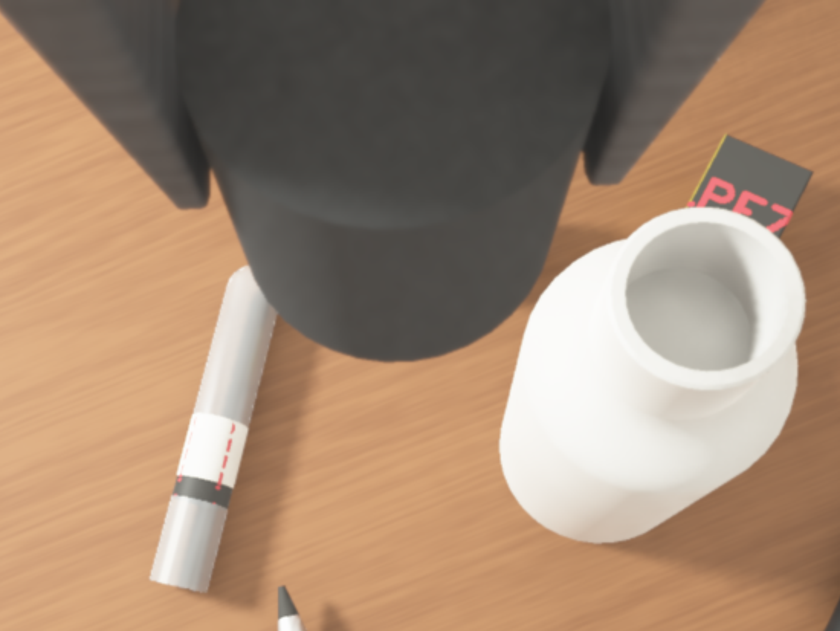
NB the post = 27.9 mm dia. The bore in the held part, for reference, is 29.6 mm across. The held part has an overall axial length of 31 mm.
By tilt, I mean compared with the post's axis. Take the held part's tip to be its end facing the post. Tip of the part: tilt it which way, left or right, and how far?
2° to the right
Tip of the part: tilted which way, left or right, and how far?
2° to the left
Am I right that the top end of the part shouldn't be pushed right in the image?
Yes
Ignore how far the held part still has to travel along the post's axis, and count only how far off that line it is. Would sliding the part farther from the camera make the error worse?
No
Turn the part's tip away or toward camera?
away
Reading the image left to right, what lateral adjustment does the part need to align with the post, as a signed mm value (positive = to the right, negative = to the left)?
+39.6 mm
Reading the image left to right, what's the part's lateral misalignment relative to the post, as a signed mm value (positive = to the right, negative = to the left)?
-39.6 mm
